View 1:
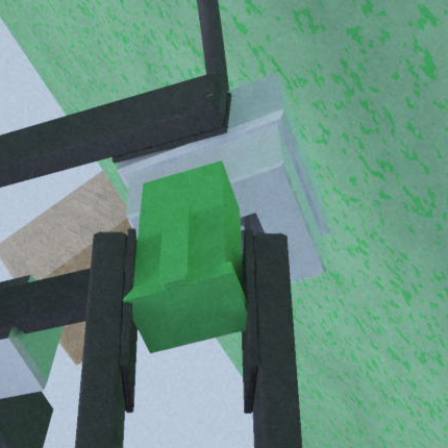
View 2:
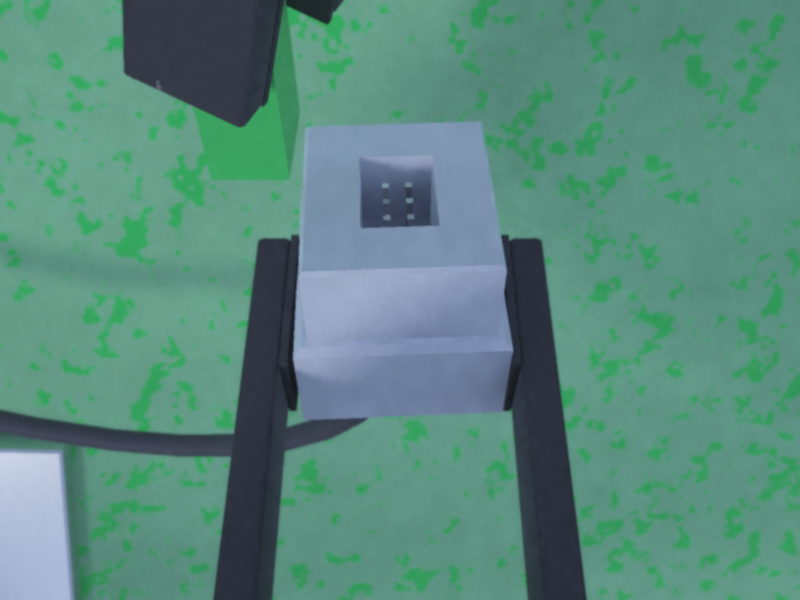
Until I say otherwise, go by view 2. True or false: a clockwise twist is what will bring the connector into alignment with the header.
False
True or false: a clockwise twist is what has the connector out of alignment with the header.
True
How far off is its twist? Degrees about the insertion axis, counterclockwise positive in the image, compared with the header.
-4
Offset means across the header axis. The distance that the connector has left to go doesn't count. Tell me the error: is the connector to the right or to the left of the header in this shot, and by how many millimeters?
To the left, 13.8 millimeters
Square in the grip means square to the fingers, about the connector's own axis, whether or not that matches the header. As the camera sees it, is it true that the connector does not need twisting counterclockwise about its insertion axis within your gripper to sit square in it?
Yes
